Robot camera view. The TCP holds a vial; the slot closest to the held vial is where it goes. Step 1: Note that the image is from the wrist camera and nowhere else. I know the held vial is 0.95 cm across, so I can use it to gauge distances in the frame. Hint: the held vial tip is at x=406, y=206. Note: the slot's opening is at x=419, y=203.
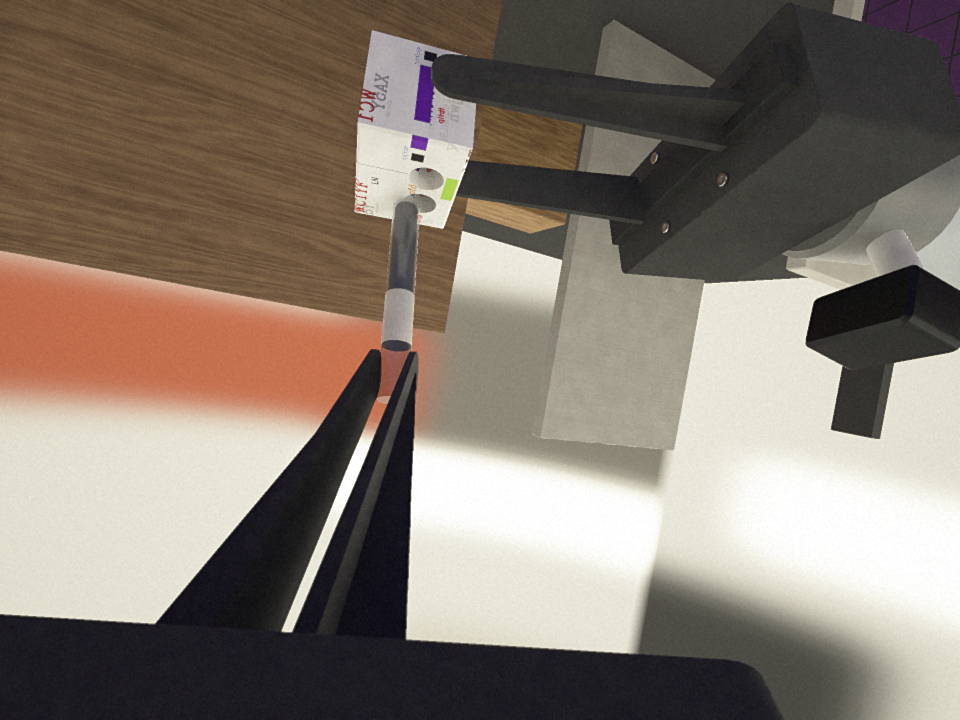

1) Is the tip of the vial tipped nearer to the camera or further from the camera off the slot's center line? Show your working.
Tip at x=406, y=206
50 mm back along its center line: x=397, y=335
If it were straight, that would be at x=391, y=339
The difference has a component of 4.3 px nearer to the camera
At about 0.97 px/mm, that's 4.3 / 0.97 = 4.4 mm
Its back end leans asin(4.4 / 50) = 5° that way, so its tip points further from the camera
Answer: Further
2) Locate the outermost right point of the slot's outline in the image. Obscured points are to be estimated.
x=436, y=206
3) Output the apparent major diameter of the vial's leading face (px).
24 px
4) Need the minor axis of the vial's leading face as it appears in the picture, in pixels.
15 px
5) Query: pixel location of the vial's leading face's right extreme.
x=418, y=207
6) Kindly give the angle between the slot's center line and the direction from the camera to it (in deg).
57°
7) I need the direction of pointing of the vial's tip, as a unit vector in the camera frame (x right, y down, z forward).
[0.01, -0.93, 0.36]
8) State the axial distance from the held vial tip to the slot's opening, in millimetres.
1.4 mm
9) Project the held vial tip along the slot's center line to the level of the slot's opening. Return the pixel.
x=407, y=202
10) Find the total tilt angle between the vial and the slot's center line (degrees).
5°
